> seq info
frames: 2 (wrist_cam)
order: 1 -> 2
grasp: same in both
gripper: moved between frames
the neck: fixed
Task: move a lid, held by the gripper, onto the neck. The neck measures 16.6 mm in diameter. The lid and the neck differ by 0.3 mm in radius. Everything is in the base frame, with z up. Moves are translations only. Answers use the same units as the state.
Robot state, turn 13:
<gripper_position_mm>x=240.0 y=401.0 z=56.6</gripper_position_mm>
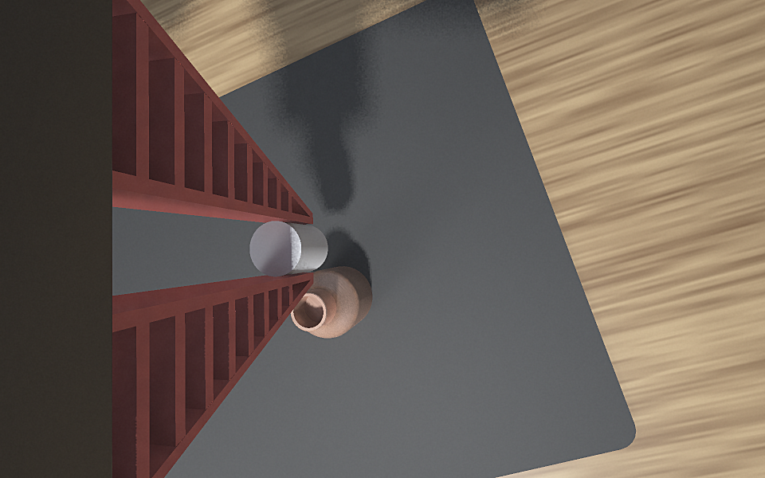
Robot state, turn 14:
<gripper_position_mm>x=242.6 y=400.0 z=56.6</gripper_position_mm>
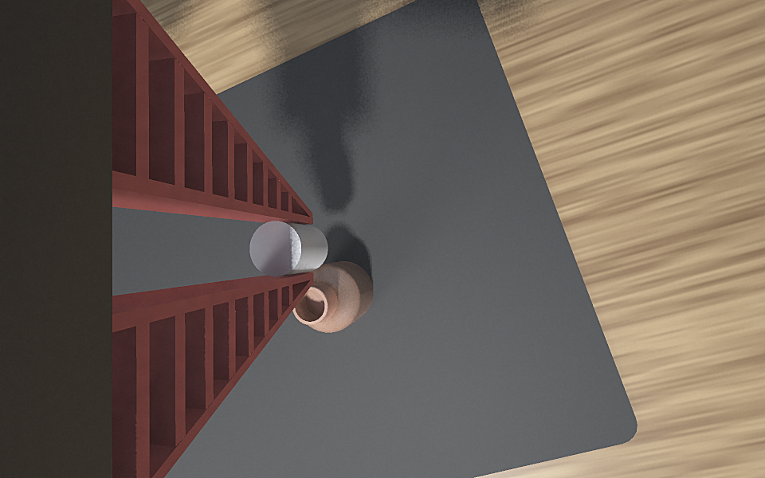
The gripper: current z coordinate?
56.6 mm

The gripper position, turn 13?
x=240.0 y=401.0 z=56.6
